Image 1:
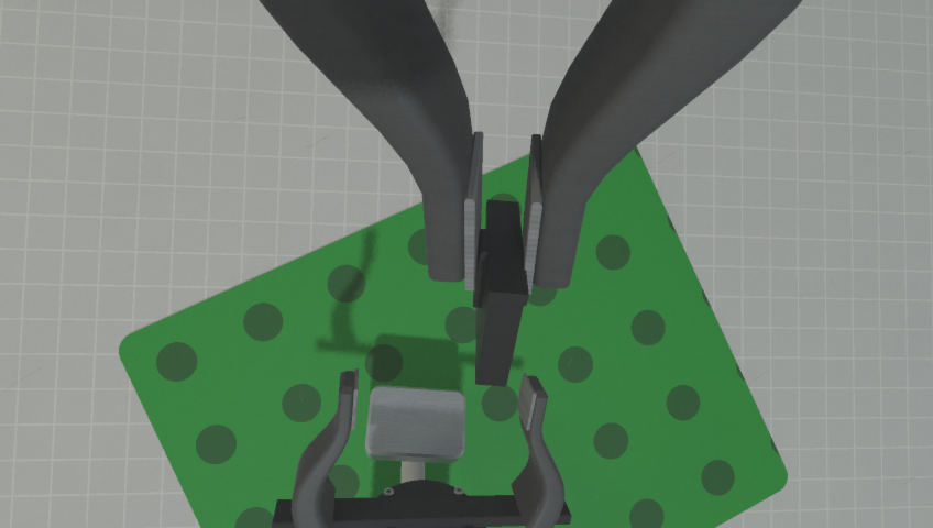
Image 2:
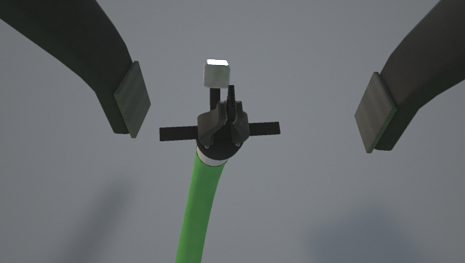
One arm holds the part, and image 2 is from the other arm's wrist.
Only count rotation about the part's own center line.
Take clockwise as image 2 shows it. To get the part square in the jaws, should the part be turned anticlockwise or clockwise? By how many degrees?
anticlockwise, 4 deg

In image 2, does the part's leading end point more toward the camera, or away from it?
toward

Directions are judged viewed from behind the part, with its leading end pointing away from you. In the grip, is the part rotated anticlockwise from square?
yes

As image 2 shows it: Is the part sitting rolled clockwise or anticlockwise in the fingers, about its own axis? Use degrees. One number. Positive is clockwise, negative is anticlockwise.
4
